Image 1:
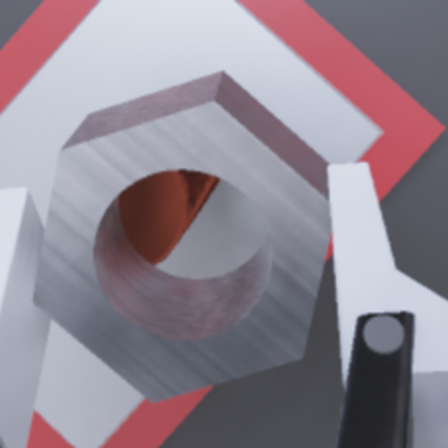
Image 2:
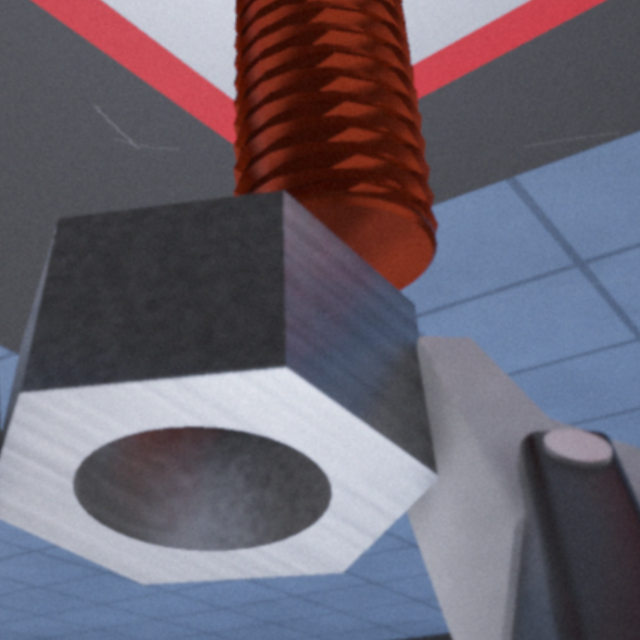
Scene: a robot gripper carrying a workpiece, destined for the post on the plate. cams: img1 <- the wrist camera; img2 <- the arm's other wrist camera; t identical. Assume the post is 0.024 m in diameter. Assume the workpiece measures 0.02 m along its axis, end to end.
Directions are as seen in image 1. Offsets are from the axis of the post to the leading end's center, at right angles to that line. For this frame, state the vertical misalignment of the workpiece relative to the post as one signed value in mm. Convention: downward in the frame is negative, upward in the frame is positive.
+2.0 mm
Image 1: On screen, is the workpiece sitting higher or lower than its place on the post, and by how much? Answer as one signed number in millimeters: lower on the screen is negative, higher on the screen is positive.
+2.0 mm
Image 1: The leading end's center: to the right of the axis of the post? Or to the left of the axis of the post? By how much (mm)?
right, 14.1 mm
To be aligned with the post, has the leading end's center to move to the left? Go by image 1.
yes
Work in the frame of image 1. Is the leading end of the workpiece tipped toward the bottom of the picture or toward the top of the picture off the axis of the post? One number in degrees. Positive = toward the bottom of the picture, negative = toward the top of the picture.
-9
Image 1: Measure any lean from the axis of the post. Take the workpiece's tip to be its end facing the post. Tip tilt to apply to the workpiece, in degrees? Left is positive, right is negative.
-2°
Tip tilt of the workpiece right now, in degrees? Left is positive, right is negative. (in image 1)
+2°
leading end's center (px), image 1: [195, 204]
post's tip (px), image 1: [118, 206]
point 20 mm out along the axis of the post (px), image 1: [89, 233]
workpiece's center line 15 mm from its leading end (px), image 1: [186, 241]
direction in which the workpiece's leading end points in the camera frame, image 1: [0.02, -0.15, 0.99]
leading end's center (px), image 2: [211, 323]
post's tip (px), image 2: [336, 260]
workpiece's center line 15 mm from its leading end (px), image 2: [205, 444]
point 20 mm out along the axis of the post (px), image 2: [348, 425]
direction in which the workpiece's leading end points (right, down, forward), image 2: [0.02, -0.71, 0.70]
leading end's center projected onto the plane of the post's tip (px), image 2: [212, 261]
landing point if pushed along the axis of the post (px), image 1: [202, 195]
